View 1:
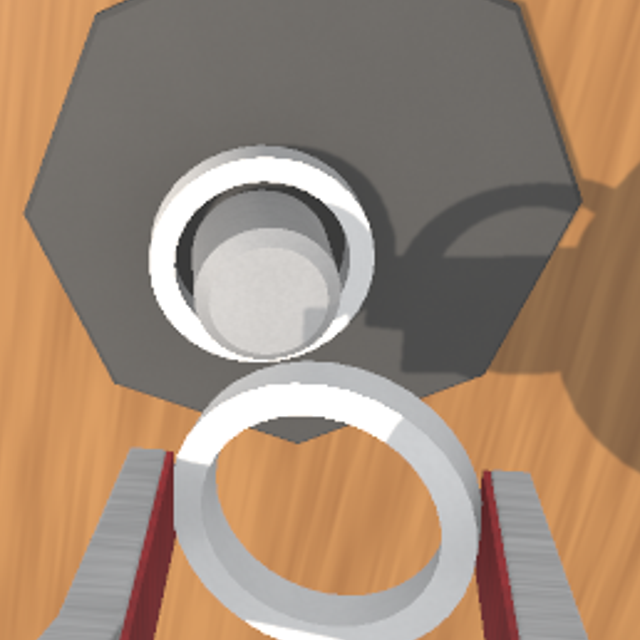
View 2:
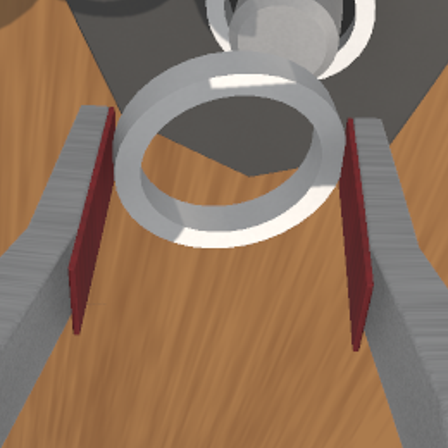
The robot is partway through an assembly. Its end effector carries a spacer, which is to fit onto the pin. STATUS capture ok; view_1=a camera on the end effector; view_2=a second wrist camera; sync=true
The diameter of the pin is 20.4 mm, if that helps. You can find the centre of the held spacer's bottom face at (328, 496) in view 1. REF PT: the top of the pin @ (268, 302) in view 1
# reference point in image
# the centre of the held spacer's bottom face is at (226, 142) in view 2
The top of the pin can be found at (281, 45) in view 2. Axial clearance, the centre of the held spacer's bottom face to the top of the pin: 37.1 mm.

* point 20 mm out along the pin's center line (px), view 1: (281, 375)
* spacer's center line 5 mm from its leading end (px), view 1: (318, 521)
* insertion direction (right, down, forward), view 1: [-0.01, -0.40, 0.92]
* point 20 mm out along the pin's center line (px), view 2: (266, 108)
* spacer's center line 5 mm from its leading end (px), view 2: (231, 165)
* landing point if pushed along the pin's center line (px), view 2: (262, 17)
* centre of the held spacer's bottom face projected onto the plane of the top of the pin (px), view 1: (295, 336)
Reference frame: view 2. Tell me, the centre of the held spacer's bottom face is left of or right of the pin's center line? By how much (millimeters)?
left, 4.6 mm
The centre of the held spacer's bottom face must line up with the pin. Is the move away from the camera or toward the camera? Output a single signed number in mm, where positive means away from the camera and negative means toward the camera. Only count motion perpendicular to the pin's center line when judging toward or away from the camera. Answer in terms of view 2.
4.7
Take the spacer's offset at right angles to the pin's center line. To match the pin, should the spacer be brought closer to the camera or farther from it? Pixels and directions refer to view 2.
Farther
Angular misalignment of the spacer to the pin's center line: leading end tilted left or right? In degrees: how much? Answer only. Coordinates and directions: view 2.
left, 19°
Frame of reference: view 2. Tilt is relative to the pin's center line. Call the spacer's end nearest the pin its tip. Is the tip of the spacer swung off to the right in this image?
No.
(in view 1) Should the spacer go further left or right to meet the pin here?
left
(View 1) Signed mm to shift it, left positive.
2.7 mm
